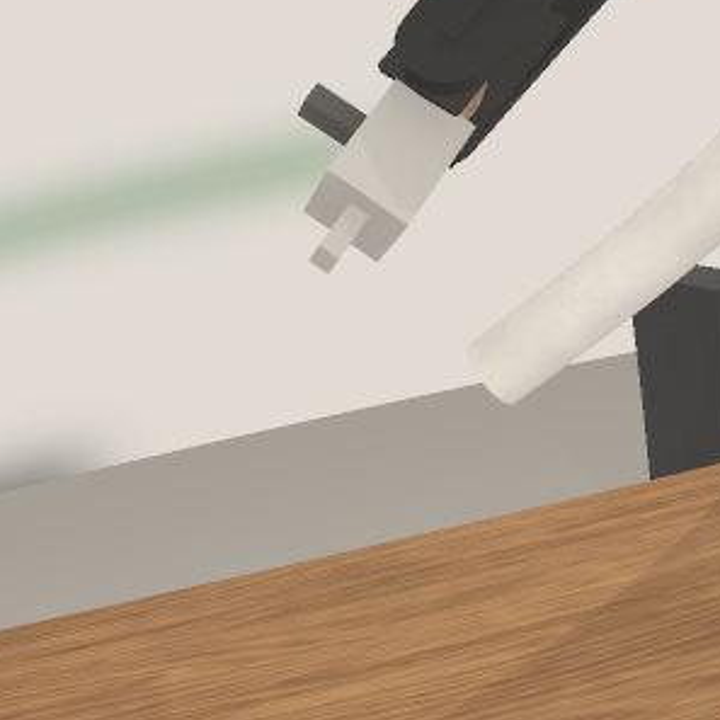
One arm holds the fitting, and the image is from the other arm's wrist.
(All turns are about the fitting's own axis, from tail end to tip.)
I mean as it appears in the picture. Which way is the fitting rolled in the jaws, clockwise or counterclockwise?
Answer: clockwise
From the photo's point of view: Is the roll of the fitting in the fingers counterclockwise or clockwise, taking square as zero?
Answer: clockwise
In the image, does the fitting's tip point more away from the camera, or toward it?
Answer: toward
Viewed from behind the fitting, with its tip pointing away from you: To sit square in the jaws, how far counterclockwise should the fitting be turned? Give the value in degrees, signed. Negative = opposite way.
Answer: -16
